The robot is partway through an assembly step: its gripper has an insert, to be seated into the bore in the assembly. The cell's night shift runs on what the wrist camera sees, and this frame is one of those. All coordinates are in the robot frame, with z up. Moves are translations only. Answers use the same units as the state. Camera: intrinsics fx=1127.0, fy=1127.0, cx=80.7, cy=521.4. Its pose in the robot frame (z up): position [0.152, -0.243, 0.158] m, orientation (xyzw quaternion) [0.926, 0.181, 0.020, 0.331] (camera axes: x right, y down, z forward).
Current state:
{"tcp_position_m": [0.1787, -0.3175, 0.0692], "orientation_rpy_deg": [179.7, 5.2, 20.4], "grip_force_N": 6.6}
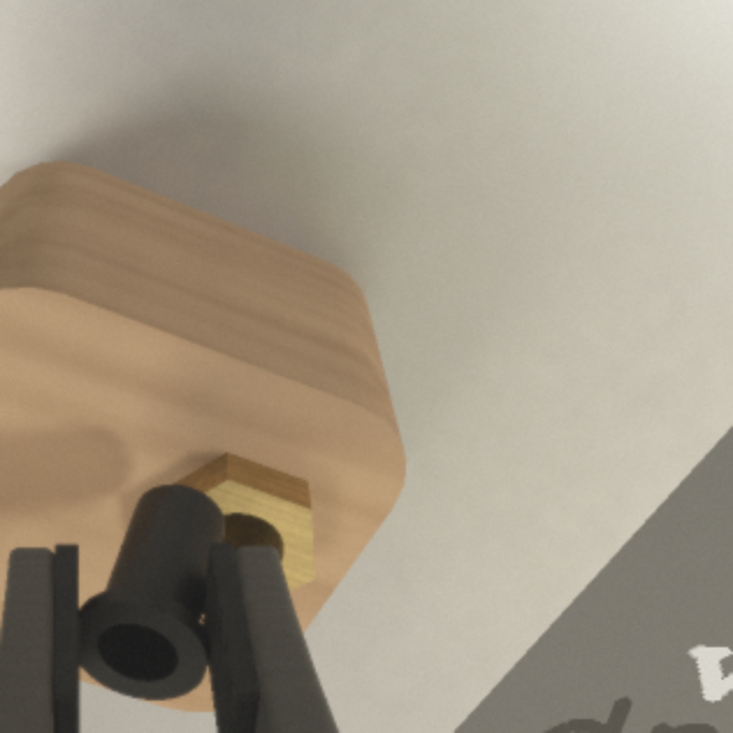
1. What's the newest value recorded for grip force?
6.6 N
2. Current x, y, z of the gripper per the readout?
[0.1787, -0.3175, 0.0692]
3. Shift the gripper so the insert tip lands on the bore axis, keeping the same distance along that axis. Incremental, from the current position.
[0.0102, -0.0064, 0.0000]
